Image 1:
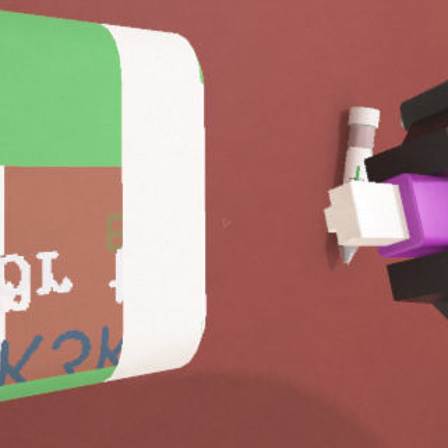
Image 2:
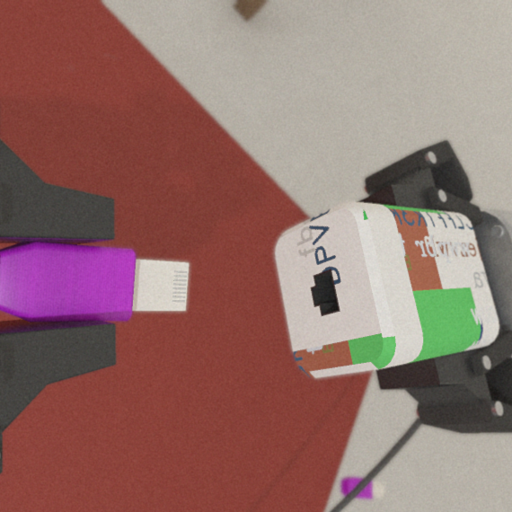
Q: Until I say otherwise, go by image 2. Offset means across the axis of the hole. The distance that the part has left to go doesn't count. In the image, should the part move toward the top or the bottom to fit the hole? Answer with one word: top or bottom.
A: bottom

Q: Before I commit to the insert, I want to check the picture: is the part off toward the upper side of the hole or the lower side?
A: It's off toward the upper side in the picture.

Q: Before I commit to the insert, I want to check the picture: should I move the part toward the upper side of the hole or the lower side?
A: Move it toward the lower side in the picture.

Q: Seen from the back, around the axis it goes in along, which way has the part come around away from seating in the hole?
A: Clockwise

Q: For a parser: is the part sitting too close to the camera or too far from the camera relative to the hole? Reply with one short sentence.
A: It is too far from the camera.

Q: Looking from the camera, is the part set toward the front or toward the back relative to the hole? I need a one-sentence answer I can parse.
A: It is set toward the back.

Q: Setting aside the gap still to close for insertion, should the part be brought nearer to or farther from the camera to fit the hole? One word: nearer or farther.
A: nearer

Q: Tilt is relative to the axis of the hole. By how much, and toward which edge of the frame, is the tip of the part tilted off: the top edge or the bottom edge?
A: 4° toward the bottom edge

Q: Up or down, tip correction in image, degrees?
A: Up 4°
